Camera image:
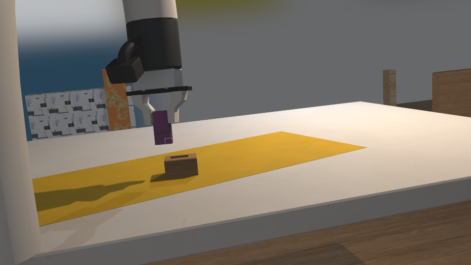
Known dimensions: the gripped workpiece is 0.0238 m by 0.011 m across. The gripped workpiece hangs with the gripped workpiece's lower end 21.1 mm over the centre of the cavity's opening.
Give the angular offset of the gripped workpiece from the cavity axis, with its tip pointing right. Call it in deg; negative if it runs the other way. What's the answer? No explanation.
-1

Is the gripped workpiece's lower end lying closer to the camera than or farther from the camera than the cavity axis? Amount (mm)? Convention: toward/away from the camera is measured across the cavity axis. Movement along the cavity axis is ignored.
Unclear from this view: probably between 11 mm closer and 17 mm farther. I'd look again from closer, or from another side.

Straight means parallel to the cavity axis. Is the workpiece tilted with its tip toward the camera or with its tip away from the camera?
It's tilted 5° with its tip toward the camera.

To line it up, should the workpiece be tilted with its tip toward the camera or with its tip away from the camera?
Tilt it 5° with its tip away from the camera.

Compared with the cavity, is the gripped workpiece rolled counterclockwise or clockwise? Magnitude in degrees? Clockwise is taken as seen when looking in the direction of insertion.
Unclear from this view: probably between 25° clockwise and 3° counterclockwise. I'd look again from closer, or from another side.

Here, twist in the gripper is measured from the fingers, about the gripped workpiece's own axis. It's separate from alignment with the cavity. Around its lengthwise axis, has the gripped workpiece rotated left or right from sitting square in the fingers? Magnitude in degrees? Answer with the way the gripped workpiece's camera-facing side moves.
Can't tell exactly from this view: somewhere between 6° left and 22° right. A closer look or another angle would help.

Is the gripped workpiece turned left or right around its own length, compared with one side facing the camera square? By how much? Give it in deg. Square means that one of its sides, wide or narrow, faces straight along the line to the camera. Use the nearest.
Hard to tell from this view: probably between 34° left and 6° left. I'd look again from closer, or from another side.
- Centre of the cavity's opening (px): (179, 156)
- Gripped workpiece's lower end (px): (164, 144)
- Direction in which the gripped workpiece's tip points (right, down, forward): [0.09, 0.99, 0.08]
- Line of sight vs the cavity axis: 77°
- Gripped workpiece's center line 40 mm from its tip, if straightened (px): (161, 116)
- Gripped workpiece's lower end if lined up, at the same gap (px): (177, 142)
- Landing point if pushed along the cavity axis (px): (165, 158)
